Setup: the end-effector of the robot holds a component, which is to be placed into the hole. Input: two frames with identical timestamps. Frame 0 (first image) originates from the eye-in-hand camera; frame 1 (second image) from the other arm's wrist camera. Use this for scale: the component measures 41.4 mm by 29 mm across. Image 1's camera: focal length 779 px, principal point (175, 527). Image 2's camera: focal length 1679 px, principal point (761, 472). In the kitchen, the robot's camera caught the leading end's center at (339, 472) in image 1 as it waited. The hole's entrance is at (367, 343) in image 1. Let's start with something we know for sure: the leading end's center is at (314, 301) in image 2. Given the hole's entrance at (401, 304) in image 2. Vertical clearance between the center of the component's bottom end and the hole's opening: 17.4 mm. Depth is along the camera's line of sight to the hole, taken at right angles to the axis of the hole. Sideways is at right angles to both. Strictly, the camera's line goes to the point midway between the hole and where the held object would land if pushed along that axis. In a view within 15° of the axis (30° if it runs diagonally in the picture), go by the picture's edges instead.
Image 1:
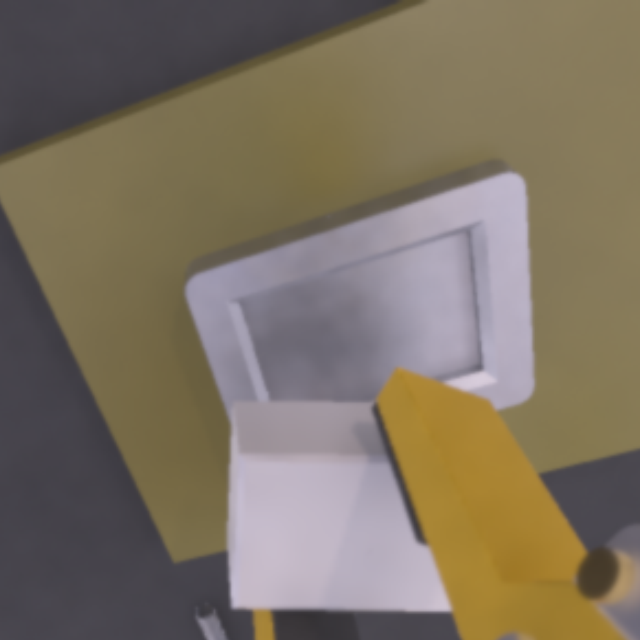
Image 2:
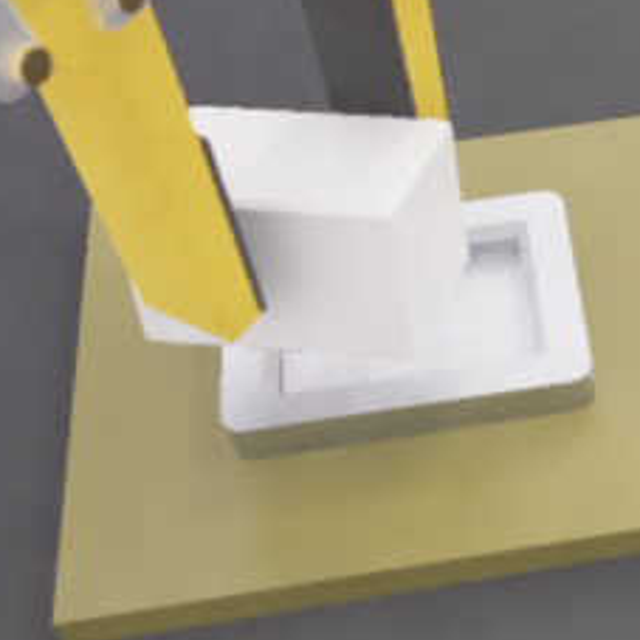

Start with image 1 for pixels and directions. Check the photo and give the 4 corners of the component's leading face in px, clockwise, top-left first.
(237, 404), (456, 406), (432, 536), (232, 533)

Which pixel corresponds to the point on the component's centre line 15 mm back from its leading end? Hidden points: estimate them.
(353, 510)

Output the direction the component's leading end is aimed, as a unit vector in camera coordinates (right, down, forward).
[0.02, -0.49, 0.87]

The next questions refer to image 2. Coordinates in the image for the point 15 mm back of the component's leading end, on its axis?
(296, 216)

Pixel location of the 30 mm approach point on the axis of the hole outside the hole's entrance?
(366, 166)

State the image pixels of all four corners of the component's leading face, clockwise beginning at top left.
(226, 249), (462, 265), (410, 359), (156, 340)

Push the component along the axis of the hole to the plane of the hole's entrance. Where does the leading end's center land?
(338, 377)

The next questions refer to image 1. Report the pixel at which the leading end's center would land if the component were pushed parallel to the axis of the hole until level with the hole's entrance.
(325, 421)

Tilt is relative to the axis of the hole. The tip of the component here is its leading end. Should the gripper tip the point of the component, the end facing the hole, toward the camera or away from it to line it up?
Toward the camera

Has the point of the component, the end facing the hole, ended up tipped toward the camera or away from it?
Away from it

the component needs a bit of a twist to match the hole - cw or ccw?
ccw

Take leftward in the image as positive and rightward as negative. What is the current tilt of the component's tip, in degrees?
4°

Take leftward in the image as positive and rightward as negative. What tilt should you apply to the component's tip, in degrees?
-4°

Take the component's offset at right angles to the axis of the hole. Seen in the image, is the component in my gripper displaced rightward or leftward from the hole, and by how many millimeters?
Leftward, 12 mm

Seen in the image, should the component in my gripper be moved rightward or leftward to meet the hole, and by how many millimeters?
Rightward, 12 mm

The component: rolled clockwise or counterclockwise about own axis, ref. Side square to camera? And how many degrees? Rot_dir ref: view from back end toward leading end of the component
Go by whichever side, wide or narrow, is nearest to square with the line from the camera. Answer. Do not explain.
24 deg clockwise

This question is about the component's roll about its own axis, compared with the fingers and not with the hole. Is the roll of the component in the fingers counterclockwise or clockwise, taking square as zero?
counterclockwise

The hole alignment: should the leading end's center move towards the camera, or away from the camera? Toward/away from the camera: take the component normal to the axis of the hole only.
towards

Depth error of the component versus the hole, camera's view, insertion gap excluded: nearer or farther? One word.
farther

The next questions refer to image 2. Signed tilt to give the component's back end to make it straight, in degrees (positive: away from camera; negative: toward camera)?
-12°
